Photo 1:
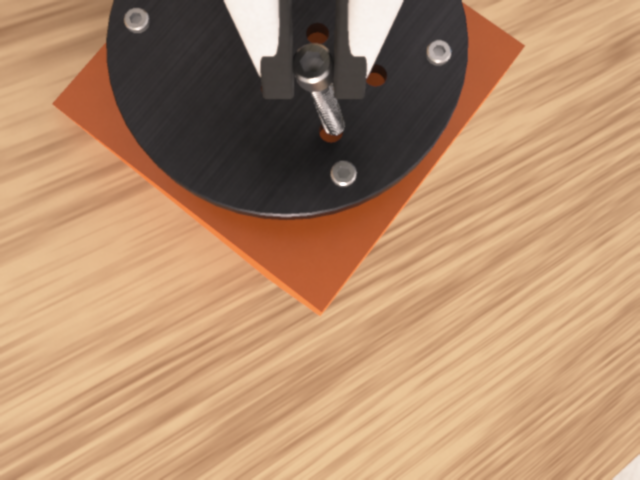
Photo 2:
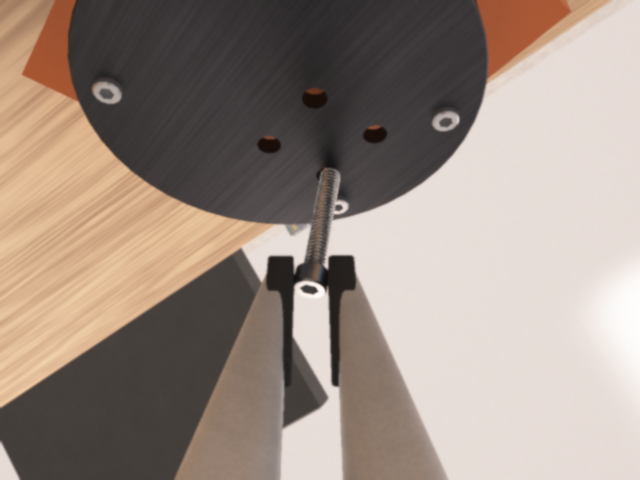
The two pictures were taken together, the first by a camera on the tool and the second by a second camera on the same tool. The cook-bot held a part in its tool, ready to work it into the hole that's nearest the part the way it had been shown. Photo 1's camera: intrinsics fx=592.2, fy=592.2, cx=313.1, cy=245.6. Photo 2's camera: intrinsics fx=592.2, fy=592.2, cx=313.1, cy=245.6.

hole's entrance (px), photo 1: [331, 130]
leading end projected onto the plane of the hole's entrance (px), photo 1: [334, 126]
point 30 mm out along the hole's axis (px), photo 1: [335, 77]
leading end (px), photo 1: [334, 125]
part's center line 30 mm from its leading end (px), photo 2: [312, 272]
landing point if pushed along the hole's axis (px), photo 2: [330, 172]

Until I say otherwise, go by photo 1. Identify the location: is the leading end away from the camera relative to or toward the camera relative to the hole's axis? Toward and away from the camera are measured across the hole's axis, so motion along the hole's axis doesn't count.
away

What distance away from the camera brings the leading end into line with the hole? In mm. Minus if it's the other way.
-1.1
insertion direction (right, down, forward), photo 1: [0.00, 0.15, 0.99]
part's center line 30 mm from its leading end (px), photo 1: [315, 72]

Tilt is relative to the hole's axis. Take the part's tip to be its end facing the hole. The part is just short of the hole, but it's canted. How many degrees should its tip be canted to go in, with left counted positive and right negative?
+9.1°

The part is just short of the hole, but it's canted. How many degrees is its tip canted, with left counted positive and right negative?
-9.1°
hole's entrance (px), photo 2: [327, 175]
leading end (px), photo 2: [330, 174]

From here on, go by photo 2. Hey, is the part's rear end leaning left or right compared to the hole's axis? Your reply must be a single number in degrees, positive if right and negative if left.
-9.1

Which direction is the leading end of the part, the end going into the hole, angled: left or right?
right
